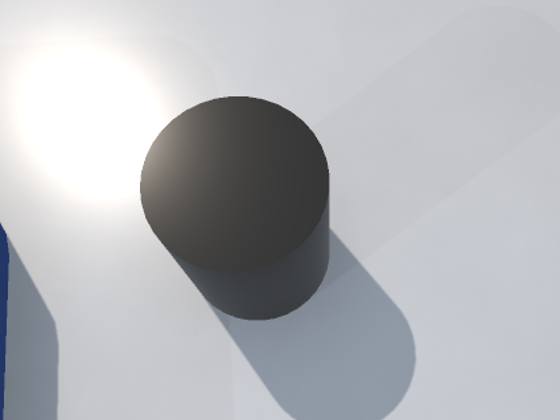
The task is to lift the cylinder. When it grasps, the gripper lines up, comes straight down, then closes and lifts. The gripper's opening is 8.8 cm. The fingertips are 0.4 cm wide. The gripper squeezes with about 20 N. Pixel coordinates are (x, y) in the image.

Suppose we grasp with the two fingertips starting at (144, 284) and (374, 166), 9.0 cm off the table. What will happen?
The fingers miss it, and close on air.
